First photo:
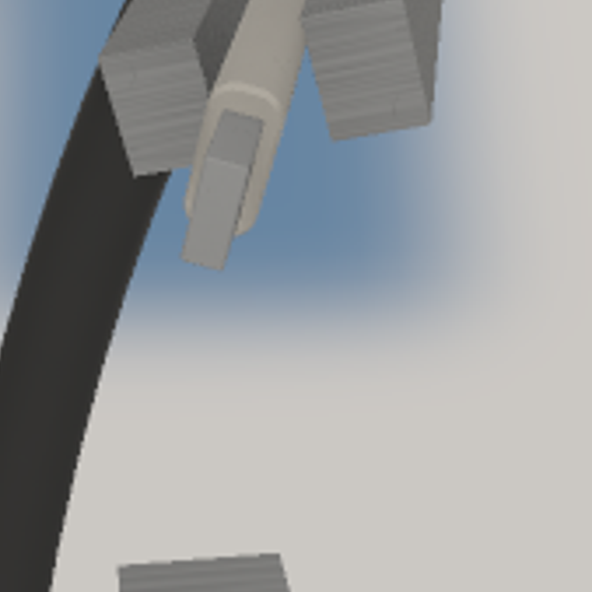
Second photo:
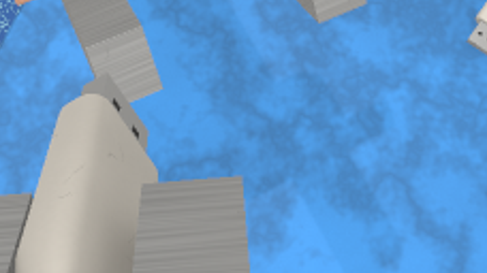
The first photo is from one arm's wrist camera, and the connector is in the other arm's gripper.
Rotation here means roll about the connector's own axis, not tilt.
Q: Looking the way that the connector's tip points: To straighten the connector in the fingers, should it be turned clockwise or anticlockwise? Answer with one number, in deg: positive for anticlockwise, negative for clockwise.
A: -27.4
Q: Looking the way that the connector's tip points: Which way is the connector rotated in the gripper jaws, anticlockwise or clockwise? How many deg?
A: 27.4 degrees anticlockwise
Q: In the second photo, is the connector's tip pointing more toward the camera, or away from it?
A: Away
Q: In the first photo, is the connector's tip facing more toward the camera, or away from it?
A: Toward
